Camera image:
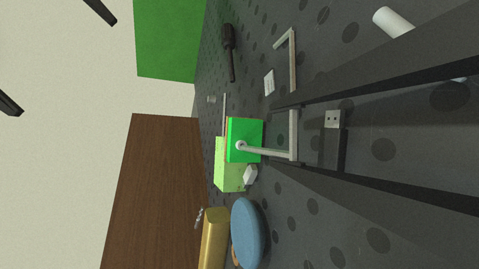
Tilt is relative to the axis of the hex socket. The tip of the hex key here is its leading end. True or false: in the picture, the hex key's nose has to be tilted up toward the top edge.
True
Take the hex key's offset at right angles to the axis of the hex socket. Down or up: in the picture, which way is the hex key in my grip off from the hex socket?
down
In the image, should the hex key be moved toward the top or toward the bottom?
Top
